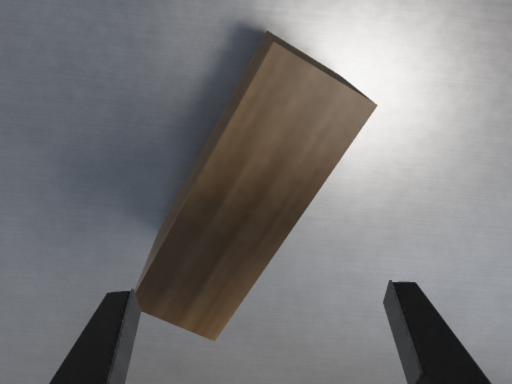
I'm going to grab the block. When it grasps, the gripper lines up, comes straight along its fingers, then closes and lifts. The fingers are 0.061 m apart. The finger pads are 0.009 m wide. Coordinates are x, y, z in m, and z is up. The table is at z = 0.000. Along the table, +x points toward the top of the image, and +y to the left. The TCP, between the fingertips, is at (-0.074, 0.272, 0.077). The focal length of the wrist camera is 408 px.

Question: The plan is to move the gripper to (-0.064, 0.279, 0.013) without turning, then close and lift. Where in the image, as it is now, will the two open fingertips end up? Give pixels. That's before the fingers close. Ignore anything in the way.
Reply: (157, 168) and (318, 163)

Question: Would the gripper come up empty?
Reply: No.

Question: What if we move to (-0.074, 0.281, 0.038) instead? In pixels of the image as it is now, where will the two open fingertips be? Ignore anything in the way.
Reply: (141, 221) and (323, 215)

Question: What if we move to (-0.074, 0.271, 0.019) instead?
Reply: (178, 197) and (340, 191)

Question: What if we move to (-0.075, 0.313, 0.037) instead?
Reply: (44, 225) and (225, 219)

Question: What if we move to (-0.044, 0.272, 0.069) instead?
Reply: (131, 176) and (392, 166)
